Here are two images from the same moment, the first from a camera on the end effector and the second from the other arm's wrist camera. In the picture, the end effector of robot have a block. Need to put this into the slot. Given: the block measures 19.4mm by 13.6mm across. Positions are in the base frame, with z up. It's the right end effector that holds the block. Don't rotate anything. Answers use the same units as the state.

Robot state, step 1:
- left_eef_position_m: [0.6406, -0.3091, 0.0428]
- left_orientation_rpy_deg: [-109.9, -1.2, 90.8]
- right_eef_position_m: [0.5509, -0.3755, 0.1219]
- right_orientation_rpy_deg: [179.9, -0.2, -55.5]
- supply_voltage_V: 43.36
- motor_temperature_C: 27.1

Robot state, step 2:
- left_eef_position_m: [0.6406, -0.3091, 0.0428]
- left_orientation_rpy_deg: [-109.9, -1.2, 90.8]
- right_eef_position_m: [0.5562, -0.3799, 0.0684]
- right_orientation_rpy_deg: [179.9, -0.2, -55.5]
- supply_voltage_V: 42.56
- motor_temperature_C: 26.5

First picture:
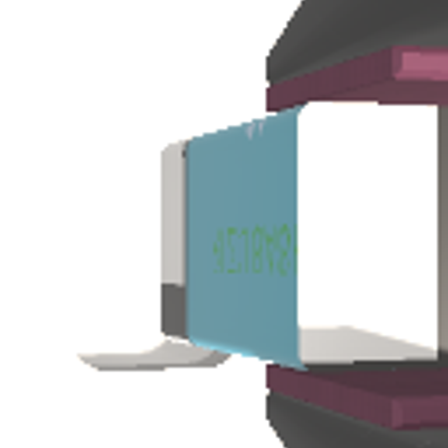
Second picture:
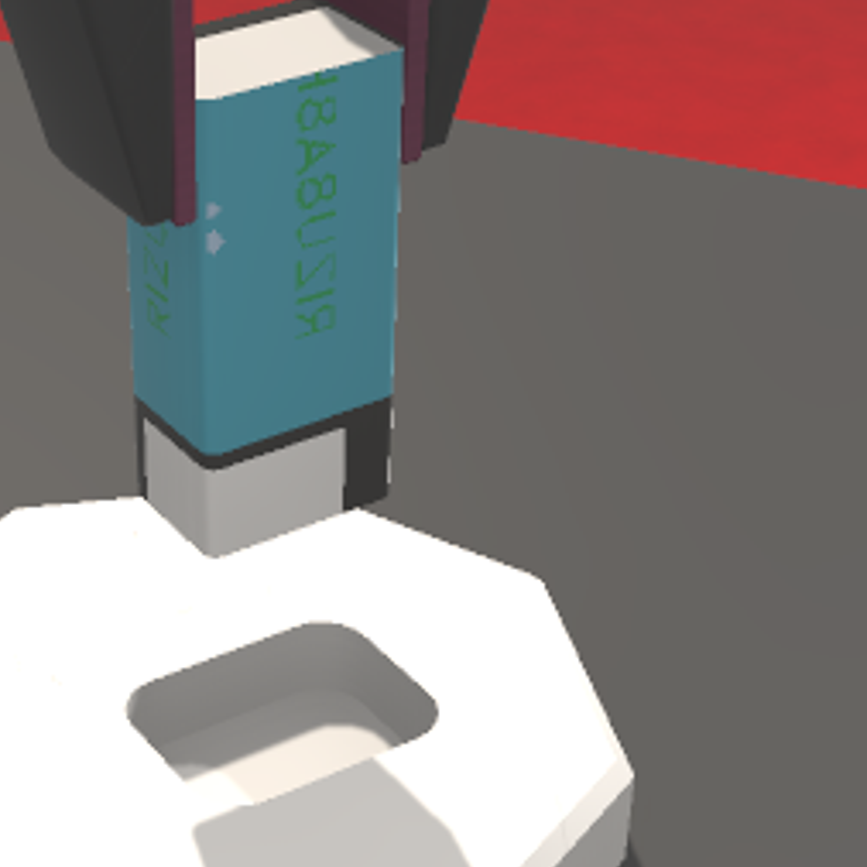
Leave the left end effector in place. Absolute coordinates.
[0.6406, -0.3091, 0.0428]
